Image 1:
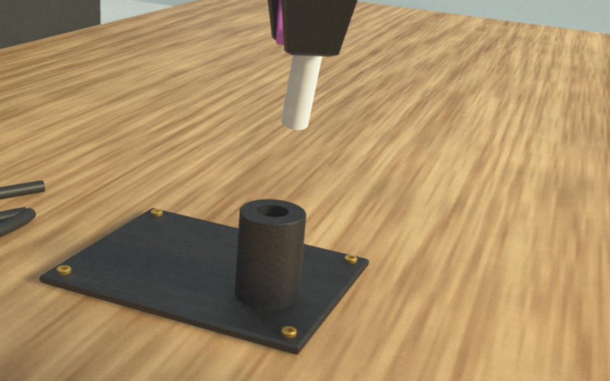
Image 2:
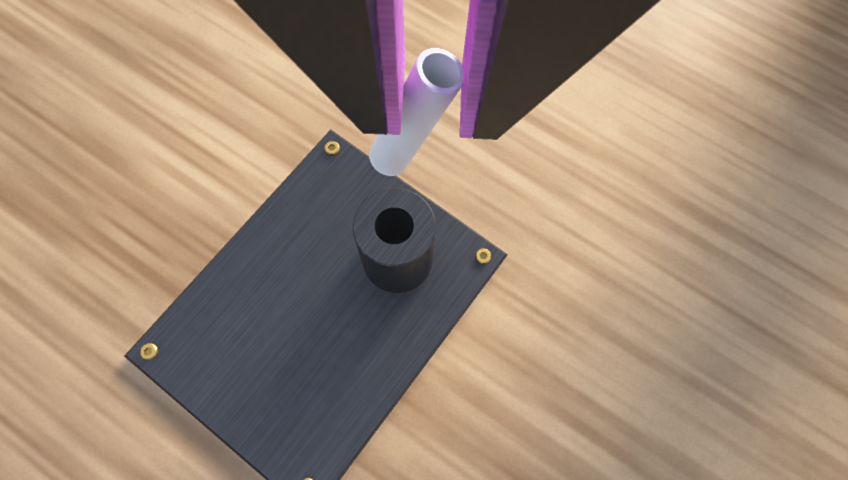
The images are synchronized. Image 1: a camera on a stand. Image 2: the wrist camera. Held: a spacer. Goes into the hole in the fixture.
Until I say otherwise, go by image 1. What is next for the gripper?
Swing the spacer's top 5 degrees to the left and 17 degrees away from the viewer, pivoting on its tip. Shift the spacer 4.4 mm to the left and 1.4 mm toward the viewer. Then guide it straight in.

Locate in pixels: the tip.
(294, 122)

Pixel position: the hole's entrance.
(273, 210)

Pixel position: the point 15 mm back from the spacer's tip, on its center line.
(302, 79)

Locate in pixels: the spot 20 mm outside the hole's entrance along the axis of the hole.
(277, 150)

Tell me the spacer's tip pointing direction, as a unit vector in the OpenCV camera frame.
[-0.17, 0.78, 0.60]

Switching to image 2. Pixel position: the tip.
(389, 157)

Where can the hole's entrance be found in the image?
(394, 225)

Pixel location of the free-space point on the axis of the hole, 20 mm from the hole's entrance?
(390, 195)

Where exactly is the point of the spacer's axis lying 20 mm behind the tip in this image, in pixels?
(418, 108)

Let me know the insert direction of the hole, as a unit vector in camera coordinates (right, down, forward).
[-0.01, 0.31, 0.95]

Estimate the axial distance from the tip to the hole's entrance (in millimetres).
29.0

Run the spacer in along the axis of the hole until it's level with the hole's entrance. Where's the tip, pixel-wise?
(394, 208)

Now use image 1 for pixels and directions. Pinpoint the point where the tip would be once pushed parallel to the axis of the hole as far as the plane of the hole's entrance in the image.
(287, 210)

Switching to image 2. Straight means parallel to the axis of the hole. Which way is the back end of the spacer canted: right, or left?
It's canted right.
